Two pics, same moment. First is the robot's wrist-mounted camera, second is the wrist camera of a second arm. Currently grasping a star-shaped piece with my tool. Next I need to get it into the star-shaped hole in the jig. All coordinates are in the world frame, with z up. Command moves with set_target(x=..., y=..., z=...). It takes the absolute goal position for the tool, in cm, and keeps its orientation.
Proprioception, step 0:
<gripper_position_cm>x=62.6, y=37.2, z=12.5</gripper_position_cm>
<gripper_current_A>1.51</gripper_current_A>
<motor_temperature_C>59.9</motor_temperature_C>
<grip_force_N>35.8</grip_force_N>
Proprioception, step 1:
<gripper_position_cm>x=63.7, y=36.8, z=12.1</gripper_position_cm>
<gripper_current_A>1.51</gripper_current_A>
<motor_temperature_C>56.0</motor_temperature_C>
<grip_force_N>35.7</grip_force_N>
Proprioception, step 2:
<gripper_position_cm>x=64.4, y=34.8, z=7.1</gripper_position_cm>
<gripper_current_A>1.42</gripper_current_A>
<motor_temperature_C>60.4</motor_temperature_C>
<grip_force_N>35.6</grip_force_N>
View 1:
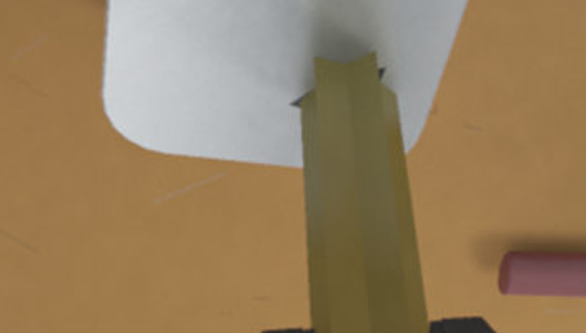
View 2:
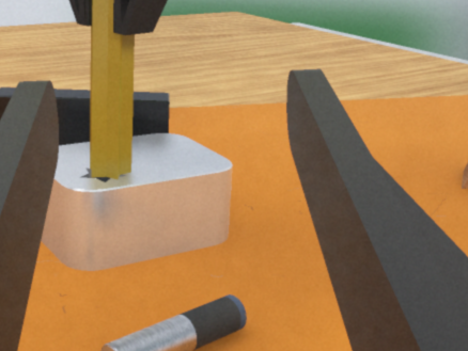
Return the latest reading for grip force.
35.6 N
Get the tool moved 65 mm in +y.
set_target(x=64.4, y=41.3, z=7.1)
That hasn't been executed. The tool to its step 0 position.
set_target(x=62.6, y=37.2, z=12.5)
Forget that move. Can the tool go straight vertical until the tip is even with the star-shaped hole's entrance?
set_target(x=64.4, y=34.8, z=7.1)
